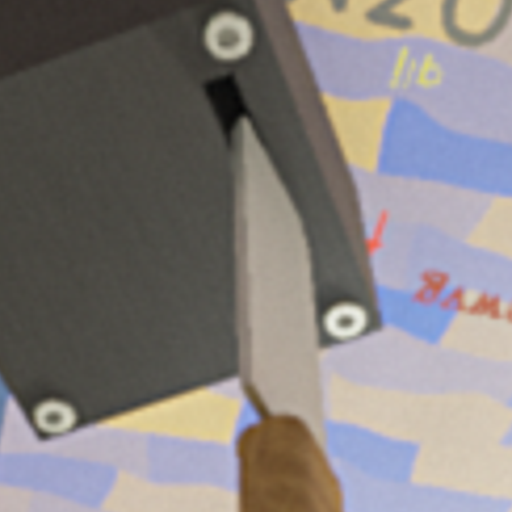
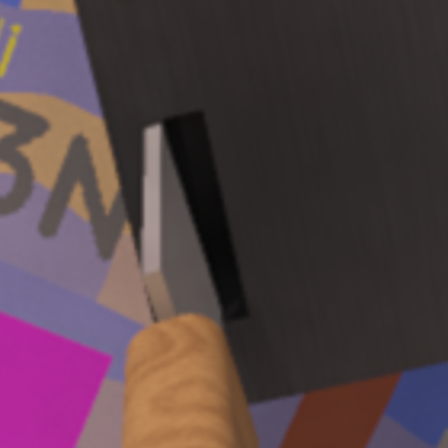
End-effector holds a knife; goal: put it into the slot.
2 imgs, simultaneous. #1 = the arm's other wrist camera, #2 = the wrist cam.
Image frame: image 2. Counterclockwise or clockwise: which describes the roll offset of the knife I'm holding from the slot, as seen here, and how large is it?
Counterclockwise, 5°.
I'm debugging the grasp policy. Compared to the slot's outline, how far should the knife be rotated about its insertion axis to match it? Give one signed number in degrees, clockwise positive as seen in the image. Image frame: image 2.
5°
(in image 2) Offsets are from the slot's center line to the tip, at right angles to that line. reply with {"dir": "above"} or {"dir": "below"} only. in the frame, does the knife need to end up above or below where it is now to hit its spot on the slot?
{"dir": "below"}
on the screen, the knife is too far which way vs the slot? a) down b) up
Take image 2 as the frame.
b
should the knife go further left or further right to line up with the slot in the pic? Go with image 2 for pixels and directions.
further right
